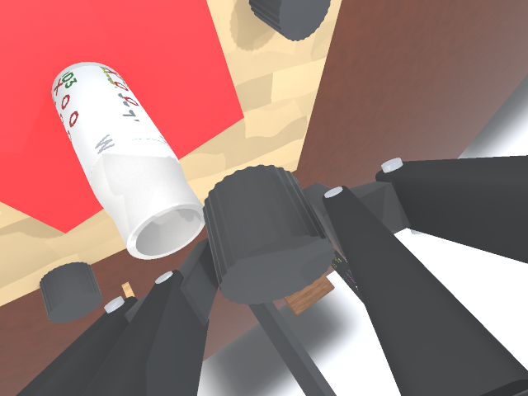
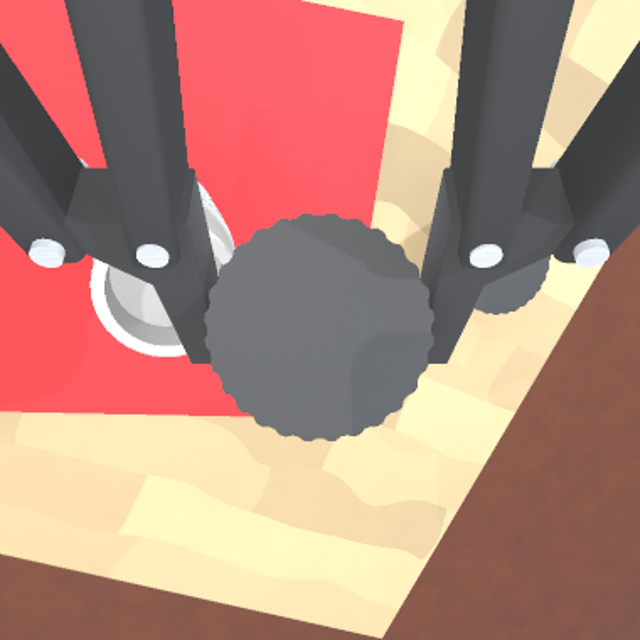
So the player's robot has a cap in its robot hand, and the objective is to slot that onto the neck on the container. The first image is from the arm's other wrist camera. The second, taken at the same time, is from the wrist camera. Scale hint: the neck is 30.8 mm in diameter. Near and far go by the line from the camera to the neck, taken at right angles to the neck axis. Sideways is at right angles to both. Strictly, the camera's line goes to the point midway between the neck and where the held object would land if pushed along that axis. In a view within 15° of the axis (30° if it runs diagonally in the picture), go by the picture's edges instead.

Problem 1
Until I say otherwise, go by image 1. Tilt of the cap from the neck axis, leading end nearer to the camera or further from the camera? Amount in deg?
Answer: Further, 11.2°

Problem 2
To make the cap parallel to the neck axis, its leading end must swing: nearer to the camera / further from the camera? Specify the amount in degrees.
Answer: Nearer, 11.2°

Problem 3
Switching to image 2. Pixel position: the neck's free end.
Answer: (167, 290)

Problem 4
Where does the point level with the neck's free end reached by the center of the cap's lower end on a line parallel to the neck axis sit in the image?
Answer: (309, 302)

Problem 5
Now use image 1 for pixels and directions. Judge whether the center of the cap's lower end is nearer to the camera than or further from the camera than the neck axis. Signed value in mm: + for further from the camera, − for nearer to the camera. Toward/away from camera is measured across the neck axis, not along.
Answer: -0.5

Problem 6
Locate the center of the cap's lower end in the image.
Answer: (252, 203)

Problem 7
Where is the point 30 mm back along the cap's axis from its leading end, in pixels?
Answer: (279, 273)

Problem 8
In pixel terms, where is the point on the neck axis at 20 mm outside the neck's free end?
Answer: (195, 276)

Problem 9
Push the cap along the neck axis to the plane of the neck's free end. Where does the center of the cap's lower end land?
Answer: (239, 186)

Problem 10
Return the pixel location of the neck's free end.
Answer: (170, 232)

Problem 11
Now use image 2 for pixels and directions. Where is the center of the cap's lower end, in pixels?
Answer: (319, 315)

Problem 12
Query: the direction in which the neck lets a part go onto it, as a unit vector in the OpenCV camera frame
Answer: [-0.23, -0.33, 0.91]

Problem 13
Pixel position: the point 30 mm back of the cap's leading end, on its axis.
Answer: (319, 329)

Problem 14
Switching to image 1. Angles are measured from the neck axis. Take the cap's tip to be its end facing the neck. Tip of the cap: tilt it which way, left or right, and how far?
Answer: 15.3° to the left

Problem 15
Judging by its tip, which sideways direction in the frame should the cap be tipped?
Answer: Left

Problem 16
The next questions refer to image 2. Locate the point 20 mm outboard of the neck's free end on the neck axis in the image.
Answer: (168, 318)

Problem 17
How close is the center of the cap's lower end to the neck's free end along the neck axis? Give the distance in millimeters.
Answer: 9.6 mm
